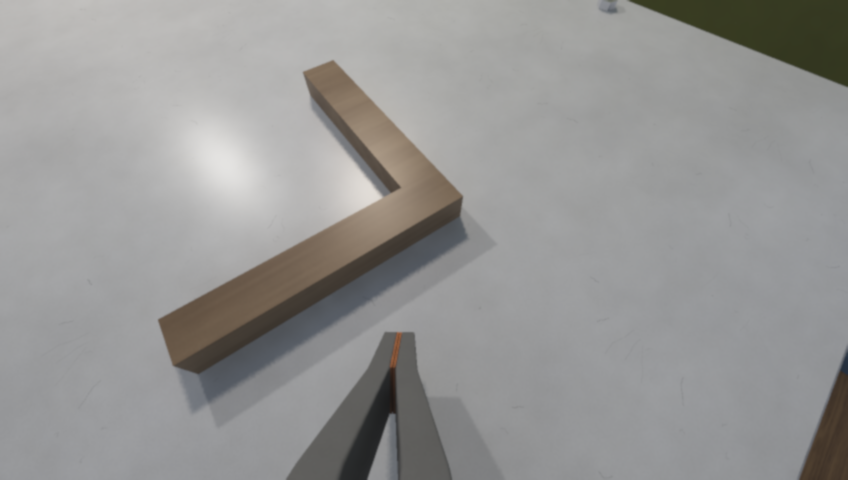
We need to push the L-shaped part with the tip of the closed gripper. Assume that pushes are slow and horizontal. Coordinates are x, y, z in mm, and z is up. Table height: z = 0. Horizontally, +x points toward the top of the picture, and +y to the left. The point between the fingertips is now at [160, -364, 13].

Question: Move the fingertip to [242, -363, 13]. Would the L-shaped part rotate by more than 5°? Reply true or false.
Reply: true
